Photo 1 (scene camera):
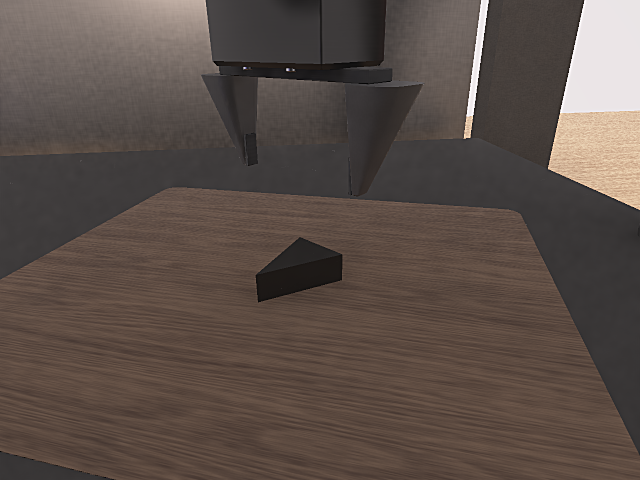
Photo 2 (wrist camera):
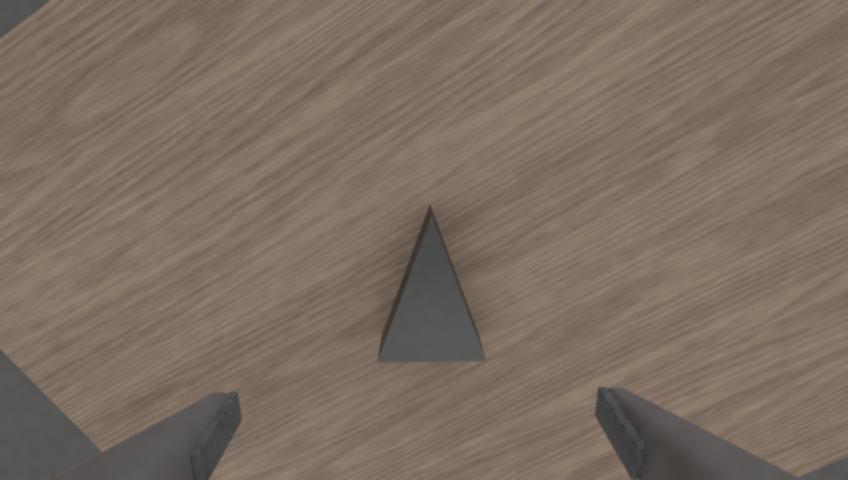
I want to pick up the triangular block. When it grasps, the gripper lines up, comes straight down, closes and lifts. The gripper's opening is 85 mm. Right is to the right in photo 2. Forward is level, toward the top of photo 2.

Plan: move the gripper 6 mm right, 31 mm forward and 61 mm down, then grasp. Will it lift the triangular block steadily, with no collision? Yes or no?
Yes

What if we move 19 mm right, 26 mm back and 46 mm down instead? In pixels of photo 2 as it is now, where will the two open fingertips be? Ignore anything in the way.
(351, 383) and (589, 380)

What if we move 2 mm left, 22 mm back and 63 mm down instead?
(303, 349) and (521, 346)

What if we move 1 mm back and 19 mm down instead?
(267, 366) and (569, 362)

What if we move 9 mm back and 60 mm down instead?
(304, 322) and (531, 320)

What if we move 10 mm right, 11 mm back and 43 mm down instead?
(323, 350) and (572, 348)
